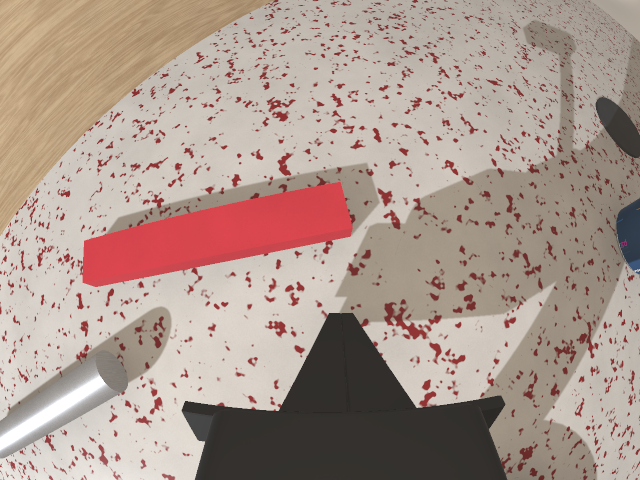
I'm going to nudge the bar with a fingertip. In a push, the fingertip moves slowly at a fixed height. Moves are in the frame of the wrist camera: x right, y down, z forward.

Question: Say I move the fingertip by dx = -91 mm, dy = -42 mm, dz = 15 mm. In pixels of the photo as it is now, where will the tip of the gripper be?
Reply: (193, 244)

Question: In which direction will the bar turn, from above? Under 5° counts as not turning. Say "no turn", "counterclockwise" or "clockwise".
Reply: no turn
